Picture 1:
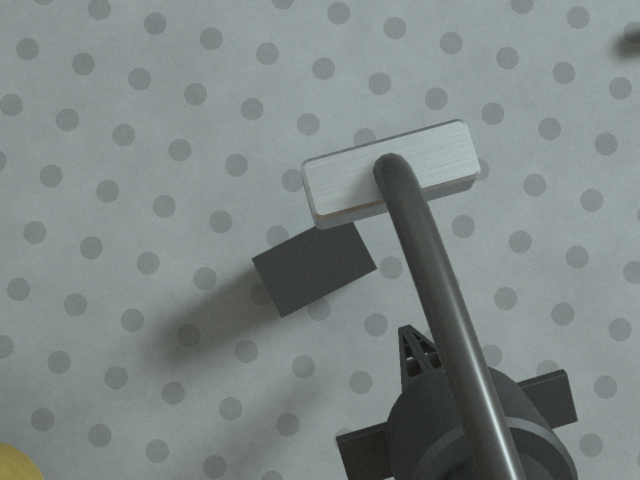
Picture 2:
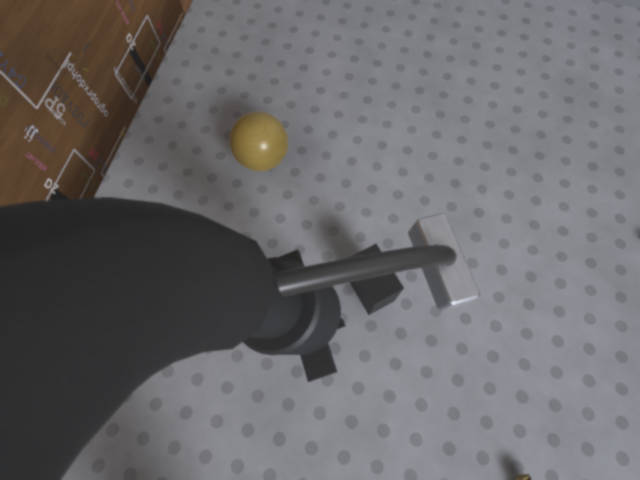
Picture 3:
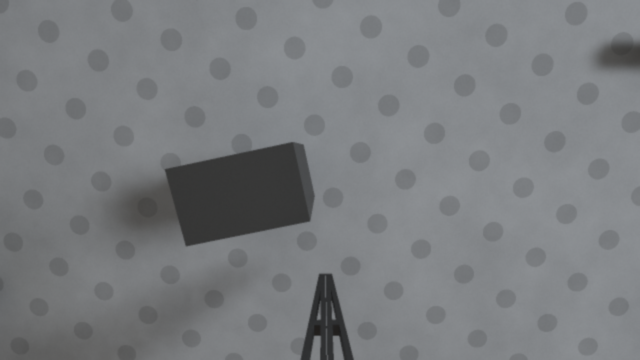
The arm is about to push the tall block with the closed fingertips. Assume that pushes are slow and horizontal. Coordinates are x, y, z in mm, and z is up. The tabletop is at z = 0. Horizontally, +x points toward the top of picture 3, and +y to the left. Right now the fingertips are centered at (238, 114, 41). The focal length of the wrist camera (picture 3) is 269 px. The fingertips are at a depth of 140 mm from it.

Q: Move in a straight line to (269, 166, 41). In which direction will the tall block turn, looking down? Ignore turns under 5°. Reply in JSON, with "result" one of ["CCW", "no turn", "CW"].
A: {"result": "CW"}

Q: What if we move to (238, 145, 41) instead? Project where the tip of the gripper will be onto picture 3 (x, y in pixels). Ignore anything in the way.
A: (266, 276)
